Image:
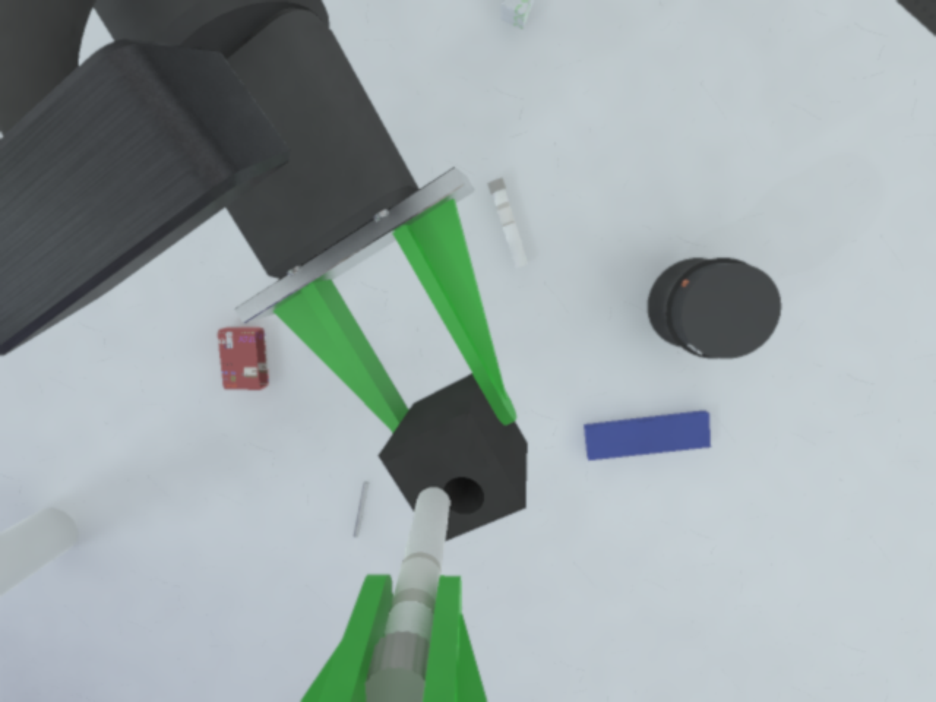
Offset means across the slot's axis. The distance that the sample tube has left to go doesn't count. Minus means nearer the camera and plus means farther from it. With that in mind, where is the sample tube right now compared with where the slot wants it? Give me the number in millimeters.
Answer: -2.4 mm
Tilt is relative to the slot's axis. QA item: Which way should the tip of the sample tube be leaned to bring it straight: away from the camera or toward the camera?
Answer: The tip should be leaned 3.0° toward the camera.
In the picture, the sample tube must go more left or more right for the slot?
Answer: More right
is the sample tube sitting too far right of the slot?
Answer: no
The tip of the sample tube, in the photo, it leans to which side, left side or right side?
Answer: left
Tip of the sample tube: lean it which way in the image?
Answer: Right
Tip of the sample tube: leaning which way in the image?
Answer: Left
